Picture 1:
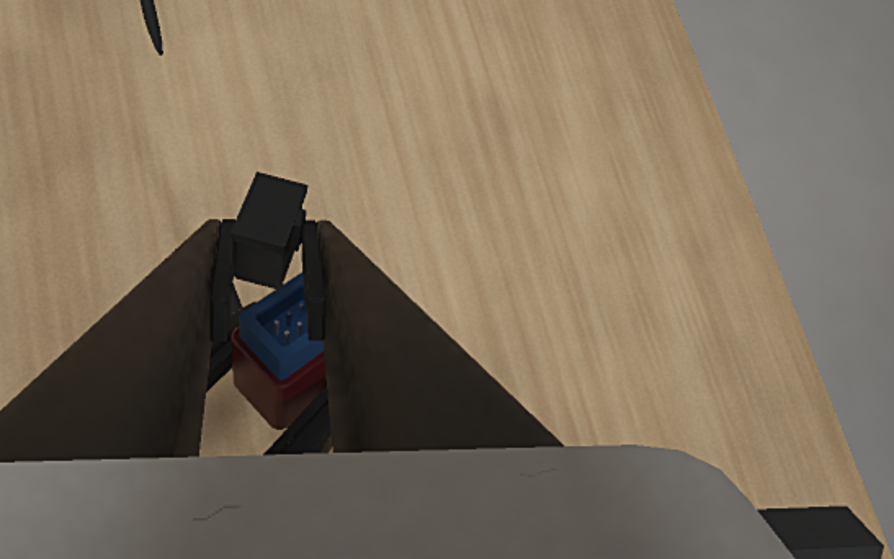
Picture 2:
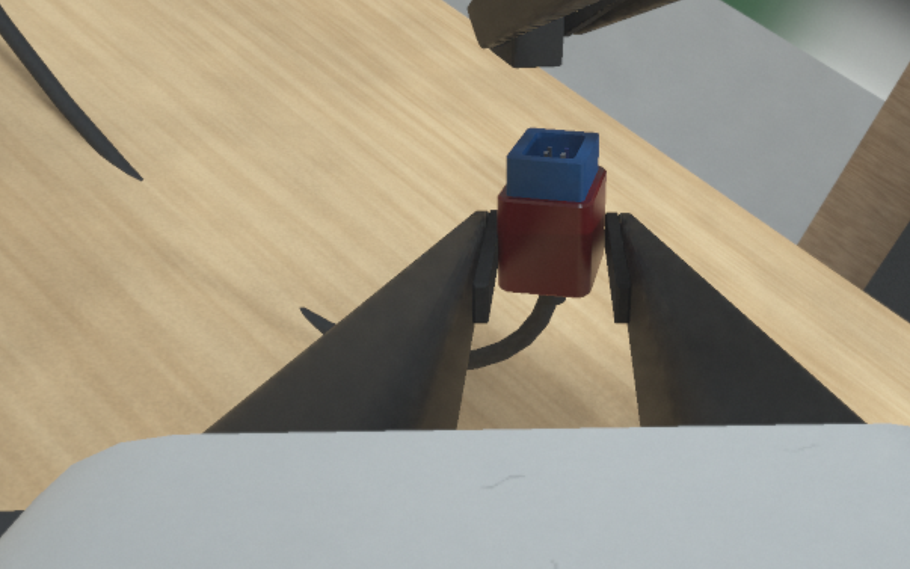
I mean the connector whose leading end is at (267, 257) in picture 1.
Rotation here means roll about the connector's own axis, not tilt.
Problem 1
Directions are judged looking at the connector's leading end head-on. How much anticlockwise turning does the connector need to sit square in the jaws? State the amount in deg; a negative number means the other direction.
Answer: -17
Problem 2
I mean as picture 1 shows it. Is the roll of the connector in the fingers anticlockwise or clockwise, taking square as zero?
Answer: Clockwise
